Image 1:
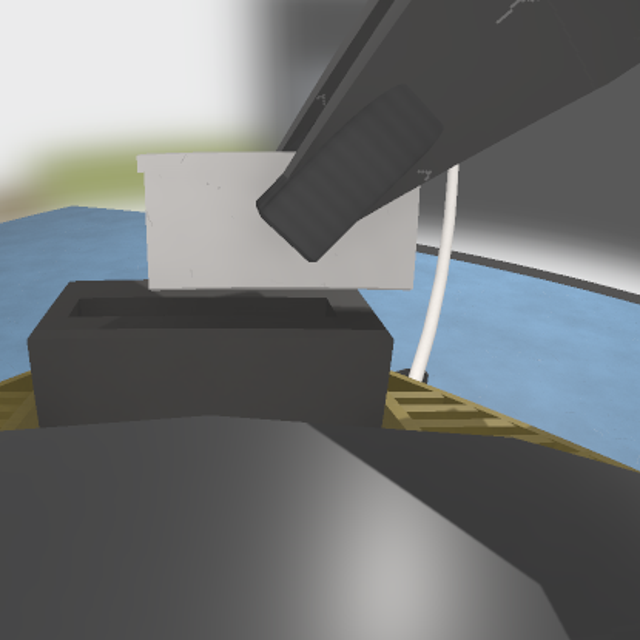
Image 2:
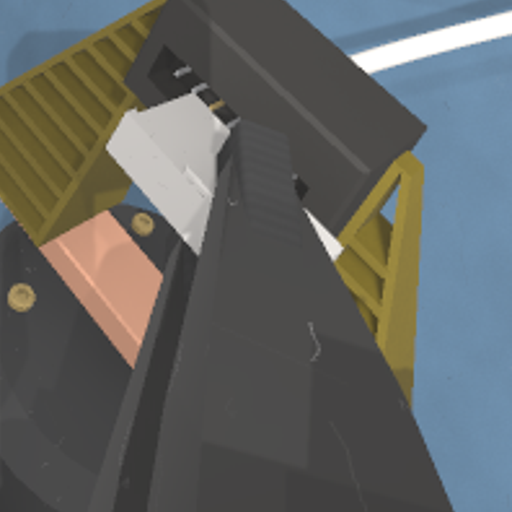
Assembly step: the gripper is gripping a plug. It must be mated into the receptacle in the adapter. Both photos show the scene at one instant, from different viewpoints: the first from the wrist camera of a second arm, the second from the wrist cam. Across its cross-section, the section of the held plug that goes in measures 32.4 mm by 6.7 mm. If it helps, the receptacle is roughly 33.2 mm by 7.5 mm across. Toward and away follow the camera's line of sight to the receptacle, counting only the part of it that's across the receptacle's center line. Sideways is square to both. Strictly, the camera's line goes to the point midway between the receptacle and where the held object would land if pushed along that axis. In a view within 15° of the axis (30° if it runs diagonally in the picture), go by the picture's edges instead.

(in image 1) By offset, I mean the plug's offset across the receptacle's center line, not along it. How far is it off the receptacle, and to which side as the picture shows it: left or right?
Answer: 10 mm to the right

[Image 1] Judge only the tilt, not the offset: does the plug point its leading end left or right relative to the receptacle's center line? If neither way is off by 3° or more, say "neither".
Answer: neither

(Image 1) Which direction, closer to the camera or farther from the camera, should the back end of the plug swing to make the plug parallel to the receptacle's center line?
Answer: closer

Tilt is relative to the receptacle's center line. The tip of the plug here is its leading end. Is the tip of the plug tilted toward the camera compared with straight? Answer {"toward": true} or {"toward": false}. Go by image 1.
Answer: {"toward": true}
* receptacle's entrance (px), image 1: (202, 305)
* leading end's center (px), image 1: (281, 282)
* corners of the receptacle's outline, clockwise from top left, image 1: (79, 298), (326, 297), (337, 316), (67, 317)
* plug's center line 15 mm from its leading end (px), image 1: (282, 163)
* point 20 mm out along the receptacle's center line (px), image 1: (201, 147)
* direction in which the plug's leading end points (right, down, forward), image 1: [0.02, 0.91, 0.42]
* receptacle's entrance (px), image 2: (223, 129)
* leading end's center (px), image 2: (254, 181)
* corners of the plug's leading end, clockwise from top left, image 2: (194, 92), (344, 247), (321, 279), (175, 123)
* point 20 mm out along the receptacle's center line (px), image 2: (142, 171)
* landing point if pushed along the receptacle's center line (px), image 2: (265, 174)
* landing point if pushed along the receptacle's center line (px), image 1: (280, 306)
